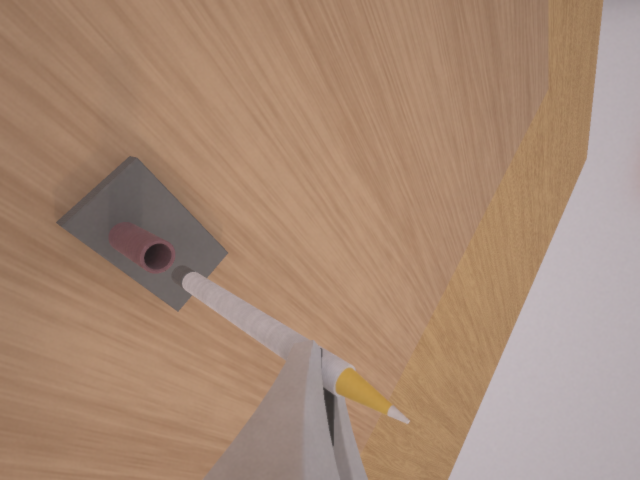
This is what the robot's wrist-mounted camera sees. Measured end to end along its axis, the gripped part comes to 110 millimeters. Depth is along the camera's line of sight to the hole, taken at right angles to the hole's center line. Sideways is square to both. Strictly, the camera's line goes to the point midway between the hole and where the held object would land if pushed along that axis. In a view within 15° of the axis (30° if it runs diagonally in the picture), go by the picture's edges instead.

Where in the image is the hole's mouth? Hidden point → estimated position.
(158, 256)
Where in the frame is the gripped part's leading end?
(180, 274)
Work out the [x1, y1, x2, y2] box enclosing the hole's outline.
[144, 243, 172, 269]
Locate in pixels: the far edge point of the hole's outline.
(169, 263)
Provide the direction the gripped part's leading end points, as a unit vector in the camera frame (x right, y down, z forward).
[-0.70, -0.23, 0.68]
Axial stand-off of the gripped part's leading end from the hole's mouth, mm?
23.2 mm
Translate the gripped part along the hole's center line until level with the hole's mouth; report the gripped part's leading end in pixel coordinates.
(156, 259)
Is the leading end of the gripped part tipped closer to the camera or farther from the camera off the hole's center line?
farther
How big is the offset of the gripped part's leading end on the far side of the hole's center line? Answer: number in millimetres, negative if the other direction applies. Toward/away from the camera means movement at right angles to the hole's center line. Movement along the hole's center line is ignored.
-0.3
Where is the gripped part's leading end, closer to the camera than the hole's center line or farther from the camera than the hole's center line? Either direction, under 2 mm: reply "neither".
neither
